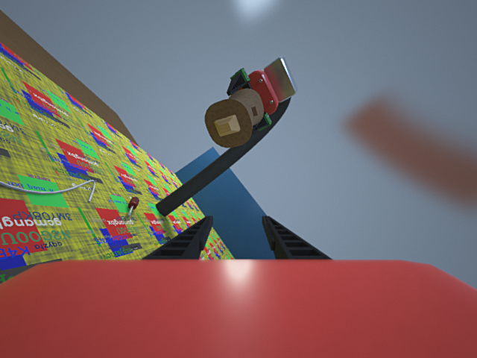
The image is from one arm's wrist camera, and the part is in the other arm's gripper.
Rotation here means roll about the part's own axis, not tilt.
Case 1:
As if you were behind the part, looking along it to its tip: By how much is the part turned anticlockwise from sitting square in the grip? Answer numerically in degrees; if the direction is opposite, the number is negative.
13

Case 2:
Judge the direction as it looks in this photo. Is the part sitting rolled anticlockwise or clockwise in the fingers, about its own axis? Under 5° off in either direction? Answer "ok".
Clockwise

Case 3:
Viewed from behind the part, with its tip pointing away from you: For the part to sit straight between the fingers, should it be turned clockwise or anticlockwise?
Clockwise
